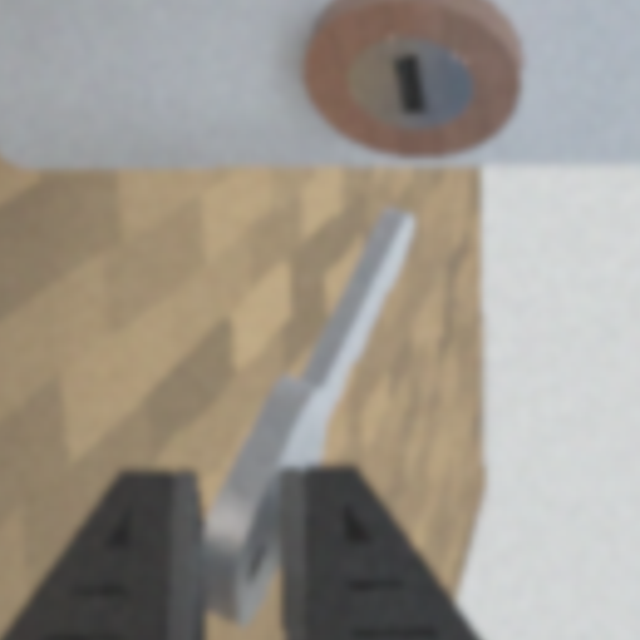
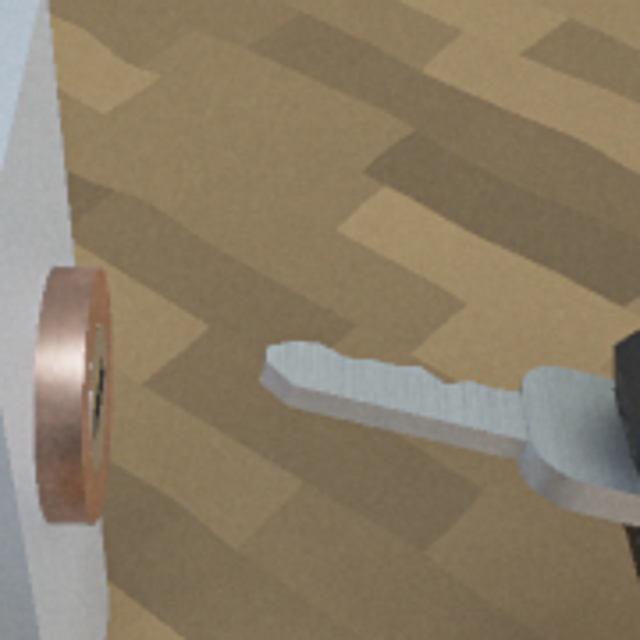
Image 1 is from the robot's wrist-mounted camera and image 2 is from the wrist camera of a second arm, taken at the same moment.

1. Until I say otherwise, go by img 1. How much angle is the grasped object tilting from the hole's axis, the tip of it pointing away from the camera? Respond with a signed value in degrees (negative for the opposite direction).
0
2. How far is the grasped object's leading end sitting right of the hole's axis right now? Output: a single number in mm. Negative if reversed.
1.6
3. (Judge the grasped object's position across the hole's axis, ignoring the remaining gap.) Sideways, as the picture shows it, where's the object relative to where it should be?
Too far right
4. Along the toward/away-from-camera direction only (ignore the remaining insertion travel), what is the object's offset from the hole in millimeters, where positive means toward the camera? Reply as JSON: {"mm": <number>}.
{"mm": -4.9}
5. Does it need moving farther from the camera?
No.
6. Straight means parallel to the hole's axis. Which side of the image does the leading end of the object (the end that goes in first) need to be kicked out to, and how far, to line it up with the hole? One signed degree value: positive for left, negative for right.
13°
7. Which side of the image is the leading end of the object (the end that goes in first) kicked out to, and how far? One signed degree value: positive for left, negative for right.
-13°
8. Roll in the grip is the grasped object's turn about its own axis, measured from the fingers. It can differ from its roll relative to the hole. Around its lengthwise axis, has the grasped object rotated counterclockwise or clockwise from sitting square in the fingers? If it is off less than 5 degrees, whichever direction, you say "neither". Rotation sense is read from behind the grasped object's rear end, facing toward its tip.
neither
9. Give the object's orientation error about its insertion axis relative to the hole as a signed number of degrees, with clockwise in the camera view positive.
11°
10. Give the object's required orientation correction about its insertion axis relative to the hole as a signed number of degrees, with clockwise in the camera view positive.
-11°
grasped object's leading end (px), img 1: (401, 220)
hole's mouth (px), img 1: (409, 84)
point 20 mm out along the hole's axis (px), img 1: (388, 213)
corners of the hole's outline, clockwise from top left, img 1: (391, 55), (418, 55), (427, 112), (402, 113)
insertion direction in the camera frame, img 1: [0.19, -0.77, 0.61]
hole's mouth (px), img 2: (98, 397)
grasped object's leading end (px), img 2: (263, 364)
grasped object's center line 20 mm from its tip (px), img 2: (450, 408)
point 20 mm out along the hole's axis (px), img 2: (296, 403)
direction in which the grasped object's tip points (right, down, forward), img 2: [-0.97, -0.22, -0.07]
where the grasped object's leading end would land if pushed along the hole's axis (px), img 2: (103, 359)
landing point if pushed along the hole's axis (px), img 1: (418, 115)
